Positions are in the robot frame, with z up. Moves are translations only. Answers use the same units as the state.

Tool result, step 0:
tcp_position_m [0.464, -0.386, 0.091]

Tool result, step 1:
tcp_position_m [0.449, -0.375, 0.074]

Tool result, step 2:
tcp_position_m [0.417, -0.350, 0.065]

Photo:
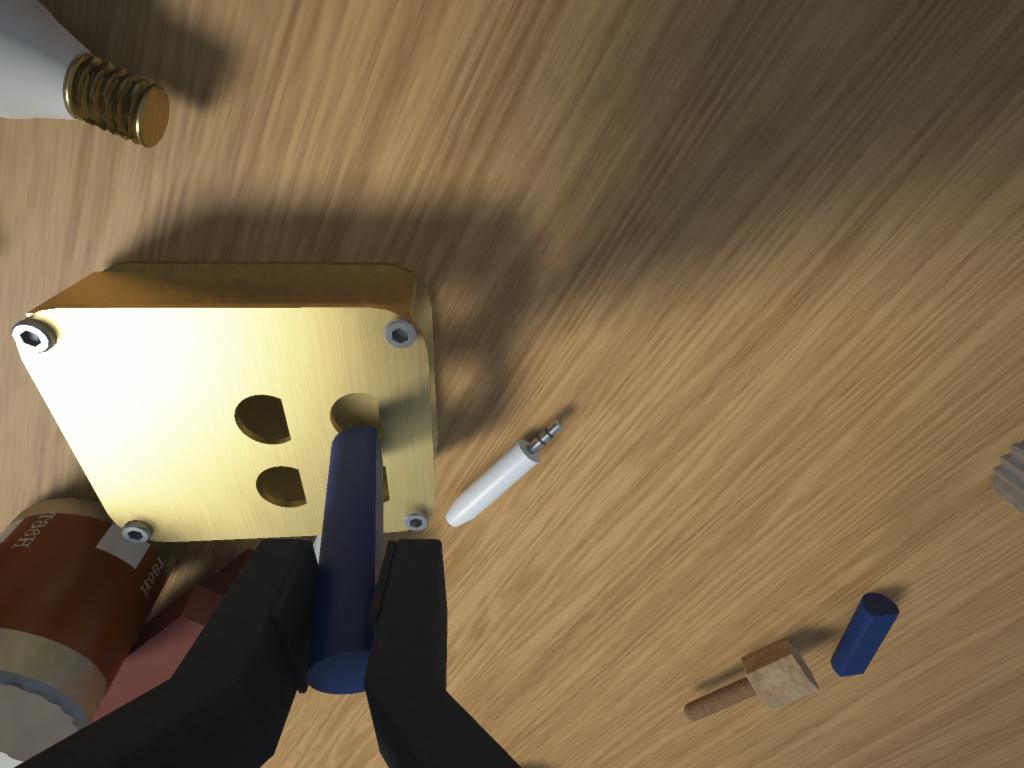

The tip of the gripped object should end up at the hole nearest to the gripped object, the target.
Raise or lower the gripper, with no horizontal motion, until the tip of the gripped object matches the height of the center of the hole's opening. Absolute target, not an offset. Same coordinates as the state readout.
[0.417, -0.350, 0.062]

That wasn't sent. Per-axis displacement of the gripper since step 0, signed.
[-0.047, 0.036, -0.026]

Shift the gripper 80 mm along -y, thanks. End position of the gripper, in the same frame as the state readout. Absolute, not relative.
[0.417, -0.430, 0.065]
